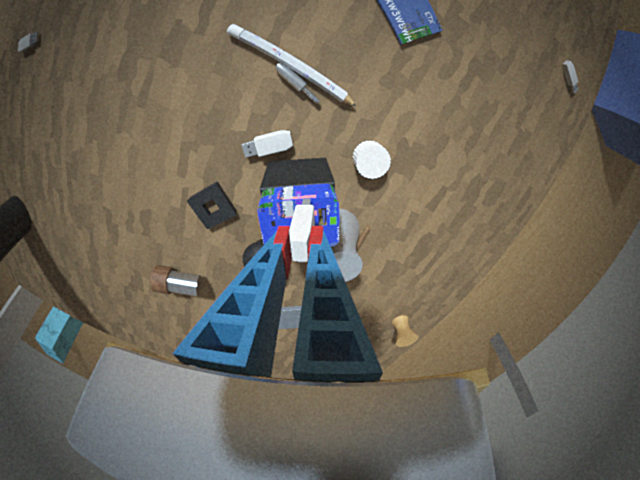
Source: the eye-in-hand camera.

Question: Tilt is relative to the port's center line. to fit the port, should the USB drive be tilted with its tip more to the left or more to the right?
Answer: left

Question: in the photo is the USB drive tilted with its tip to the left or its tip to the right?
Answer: right

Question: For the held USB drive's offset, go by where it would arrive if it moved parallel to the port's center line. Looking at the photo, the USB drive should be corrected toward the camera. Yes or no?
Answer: No

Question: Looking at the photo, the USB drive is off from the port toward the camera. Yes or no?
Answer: Yes

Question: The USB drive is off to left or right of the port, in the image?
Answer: Left

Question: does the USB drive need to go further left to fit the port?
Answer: no

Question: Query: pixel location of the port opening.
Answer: x=322, y=217

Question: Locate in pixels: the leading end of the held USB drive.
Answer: x=307, y=207

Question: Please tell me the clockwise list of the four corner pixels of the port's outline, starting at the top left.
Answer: x=318, y=208, x=326, y=207, x=326, y=225, x=318, y=225

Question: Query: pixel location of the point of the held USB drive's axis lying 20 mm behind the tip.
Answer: x=304, y=225

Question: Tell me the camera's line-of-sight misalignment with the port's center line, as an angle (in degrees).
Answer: 30.5

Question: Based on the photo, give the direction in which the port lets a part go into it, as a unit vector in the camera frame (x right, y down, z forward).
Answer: [-0.08, -0.58, 0.81]

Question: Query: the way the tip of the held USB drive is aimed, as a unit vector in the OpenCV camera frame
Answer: [0.05, -0.59, 0.81]

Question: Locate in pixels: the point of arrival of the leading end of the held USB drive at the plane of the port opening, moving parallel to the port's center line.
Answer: x=307, y=205

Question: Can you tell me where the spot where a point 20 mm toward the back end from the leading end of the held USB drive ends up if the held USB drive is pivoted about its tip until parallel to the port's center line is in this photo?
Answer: x=308, y=224

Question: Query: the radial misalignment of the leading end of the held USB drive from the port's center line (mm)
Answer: 12.6

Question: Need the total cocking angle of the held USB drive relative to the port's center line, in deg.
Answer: 7.5
